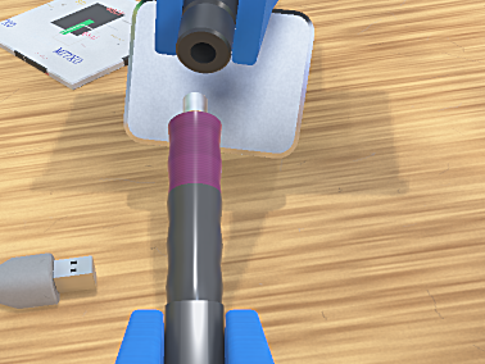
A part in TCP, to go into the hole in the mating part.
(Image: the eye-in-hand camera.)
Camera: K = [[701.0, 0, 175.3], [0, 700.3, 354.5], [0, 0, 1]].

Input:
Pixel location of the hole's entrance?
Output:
(203, 53)
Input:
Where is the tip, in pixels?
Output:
(194, 99)
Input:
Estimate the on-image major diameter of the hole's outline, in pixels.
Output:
26 px
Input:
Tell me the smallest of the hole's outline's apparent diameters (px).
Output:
21 px
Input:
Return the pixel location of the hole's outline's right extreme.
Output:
(215, 55)
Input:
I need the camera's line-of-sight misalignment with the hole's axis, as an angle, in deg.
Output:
42 degrees
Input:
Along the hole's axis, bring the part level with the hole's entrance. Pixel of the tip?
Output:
(204, 41)
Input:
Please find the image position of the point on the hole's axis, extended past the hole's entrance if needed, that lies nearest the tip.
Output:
(193, 110)
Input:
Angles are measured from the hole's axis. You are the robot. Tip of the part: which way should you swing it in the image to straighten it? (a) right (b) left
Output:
a
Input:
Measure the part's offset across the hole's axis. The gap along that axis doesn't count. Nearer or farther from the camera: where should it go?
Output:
farther
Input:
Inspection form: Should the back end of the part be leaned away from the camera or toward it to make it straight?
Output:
The back end should be leaned 8° toward the camera.
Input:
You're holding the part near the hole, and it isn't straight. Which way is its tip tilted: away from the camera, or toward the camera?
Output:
toward
